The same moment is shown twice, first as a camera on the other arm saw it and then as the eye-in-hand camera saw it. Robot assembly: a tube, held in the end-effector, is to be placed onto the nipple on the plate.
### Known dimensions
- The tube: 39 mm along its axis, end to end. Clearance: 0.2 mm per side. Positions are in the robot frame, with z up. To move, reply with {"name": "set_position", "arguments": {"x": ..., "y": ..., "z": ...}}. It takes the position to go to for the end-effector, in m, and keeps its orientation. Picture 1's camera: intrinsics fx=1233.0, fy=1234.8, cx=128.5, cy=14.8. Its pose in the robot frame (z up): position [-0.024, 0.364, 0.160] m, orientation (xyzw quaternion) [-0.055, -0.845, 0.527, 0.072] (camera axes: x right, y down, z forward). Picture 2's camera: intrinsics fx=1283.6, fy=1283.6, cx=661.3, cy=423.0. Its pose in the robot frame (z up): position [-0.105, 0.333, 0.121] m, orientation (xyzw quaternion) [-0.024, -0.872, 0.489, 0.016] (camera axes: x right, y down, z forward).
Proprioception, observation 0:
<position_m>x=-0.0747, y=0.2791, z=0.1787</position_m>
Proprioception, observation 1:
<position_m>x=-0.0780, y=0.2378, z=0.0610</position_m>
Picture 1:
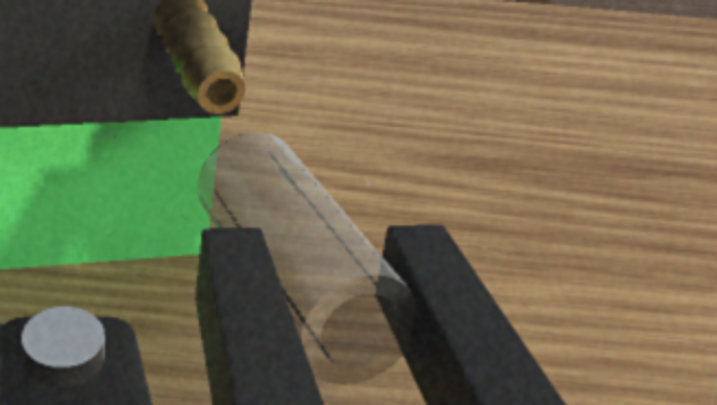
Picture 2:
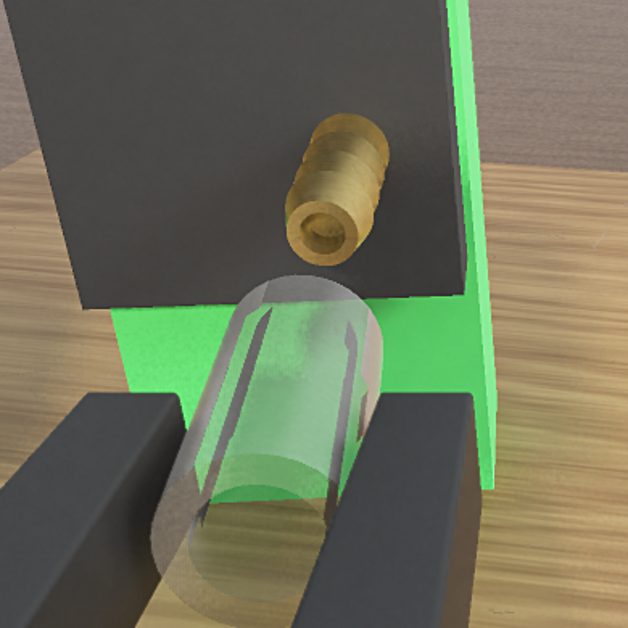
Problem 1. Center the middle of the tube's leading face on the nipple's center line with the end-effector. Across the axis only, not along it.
{"name": "set_position", "arguments": {"x": -0.0783, "y": 0.2378, "z": 0.0664}}
